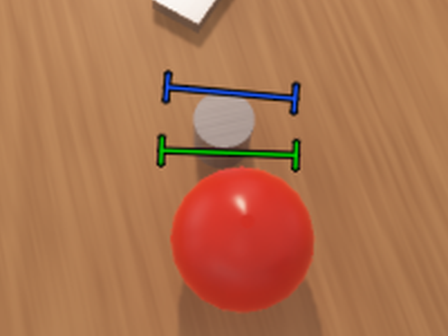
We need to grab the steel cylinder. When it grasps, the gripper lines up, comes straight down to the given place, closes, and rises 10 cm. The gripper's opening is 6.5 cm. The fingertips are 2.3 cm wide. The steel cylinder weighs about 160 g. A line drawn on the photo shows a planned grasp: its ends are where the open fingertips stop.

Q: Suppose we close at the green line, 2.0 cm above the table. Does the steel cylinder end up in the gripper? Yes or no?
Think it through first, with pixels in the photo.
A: Open fingertips: (161, 150) and (296, 155)
Way in: clear.
The fingers overlap it by 1.1 cm from their tips.
Width at the pads: 2.7 cm
Once gripped, the pads press on it about 10° from head-on.
Weight: about 160 g
Center of mass: (222, 130), 0.9 cm horizontally from the middle of where it's gripped
The pads can hold that.
Answer: Yes
